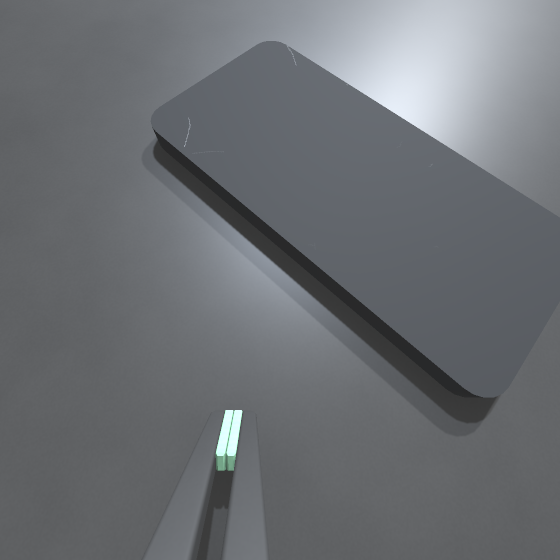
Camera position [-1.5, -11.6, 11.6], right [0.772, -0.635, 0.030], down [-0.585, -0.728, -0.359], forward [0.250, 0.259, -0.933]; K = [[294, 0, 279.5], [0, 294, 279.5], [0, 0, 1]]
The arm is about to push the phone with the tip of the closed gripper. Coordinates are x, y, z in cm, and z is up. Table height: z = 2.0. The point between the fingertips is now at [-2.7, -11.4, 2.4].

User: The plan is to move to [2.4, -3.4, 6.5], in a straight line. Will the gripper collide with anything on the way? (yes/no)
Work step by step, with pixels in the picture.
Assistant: Path of the gripper's tip: [234, 416] to [192, 36]
Height above the table: 0.4 cm to 4.5 cm
Nothing is in the way.
Answer: no
